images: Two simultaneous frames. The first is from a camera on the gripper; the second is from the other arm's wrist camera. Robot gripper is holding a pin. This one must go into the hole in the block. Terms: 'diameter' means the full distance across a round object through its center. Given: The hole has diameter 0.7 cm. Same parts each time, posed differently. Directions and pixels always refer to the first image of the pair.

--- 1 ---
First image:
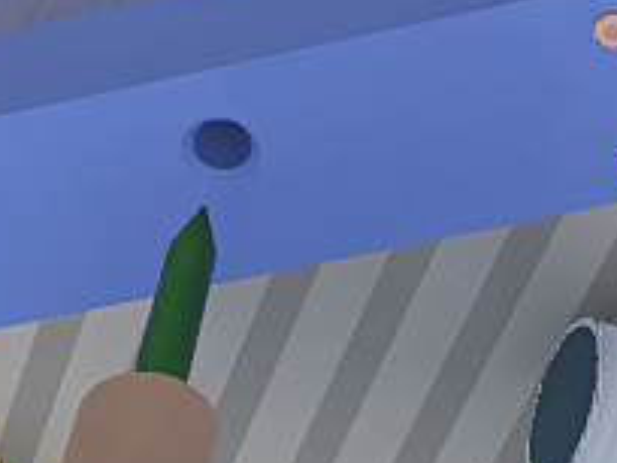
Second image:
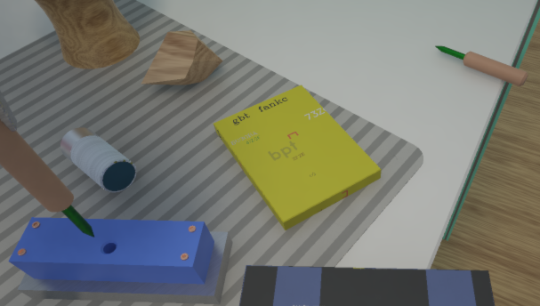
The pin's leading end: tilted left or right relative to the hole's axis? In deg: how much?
0 degrees

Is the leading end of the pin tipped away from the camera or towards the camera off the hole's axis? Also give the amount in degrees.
Towards, 1 degree

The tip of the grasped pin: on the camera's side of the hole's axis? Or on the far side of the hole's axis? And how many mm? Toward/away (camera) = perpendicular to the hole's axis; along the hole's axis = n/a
Camera's side, 1.7 mm

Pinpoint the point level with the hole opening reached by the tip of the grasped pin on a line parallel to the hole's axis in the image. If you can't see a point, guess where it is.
(221, 137)

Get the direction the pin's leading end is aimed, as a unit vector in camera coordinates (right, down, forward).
[0.01, -0.45, 0.89]

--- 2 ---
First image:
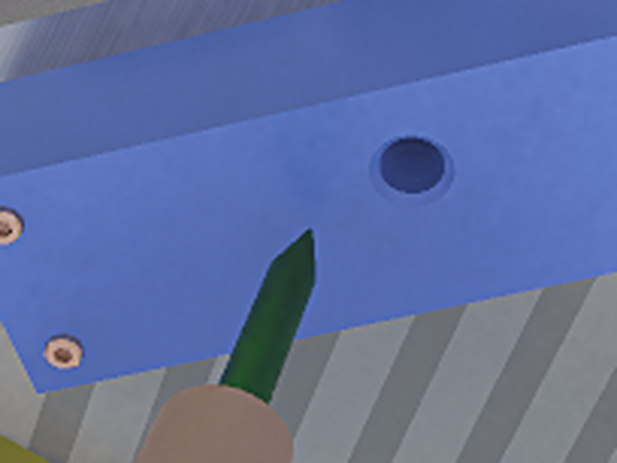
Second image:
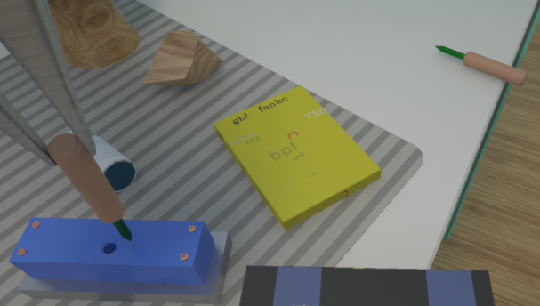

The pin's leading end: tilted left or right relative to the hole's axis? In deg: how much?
Right, 9 degrees

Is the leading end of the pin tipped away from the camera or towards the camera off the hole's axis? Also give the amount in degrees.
0 degrees

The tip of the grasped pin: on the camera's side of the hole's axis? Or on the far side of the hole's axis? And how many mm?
Far side, 7.5 mm

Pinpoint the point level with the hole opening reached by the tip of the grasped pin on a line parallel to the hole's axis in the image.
(311, 222)

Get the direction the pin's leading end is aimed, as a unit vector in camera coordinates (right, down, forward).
[0.15, -0.42, 0.90]
